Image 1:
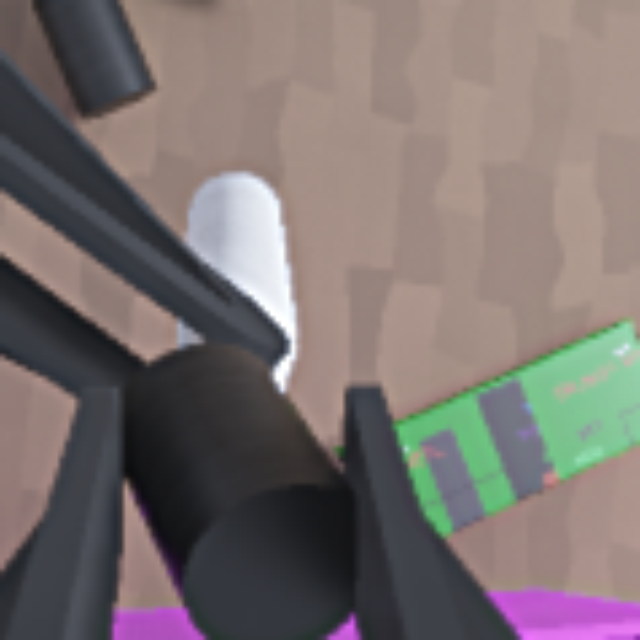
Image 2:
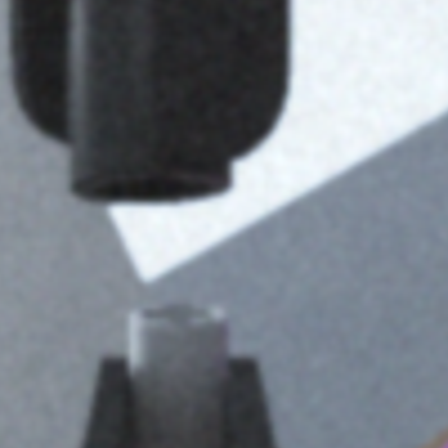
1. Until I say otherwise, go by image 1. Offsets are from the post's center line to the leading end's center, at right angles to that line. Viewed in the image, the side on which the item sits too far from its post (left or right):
Left
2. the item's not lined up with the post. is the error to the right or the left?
to the left
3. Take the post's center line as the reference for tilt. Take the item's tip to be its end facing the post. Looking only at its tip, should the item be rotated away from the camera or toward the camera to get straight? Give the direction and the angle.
Away from the camera, 10°
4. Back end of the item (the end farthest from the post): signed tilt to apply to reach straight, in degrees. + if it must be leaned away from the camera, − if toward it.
-10°
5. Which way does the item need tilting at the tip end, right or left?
Right
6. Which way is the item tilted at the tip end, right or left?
Left
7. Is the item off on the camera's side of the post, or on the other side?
the camera's side
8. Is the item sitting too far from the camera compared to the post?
No
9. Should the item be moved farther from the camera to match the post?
Yes
